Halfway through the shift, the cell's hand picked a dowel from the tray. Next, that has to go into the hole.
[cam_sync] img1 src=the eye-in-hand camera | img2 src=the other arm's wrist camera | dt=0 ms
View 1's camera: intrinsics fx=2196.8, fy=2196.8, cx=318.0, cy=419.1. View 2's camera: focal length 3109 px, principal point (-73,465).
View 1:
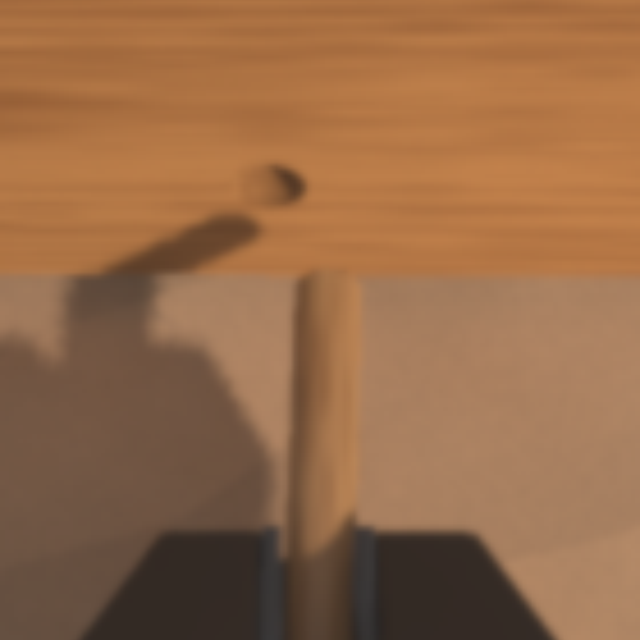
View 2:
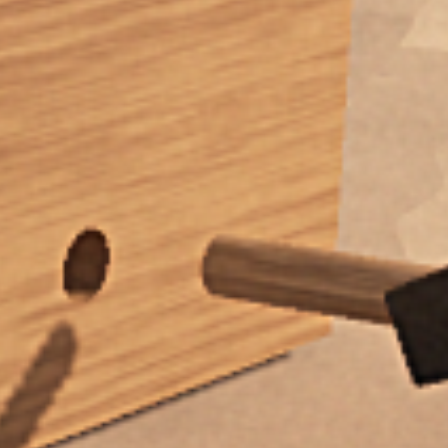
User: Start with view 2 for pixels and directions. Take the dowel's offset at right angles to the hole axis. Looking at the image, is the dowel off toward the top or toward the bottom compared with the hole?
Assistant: It's off toward the top of the image.
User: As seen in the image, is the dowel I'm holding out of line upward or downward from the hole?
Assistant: upward
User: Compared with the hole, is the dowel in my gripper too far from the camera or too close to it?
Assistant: It's too far from the camera.
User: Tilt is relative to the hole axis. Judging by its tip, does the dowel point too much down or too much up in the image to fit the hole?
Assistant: down
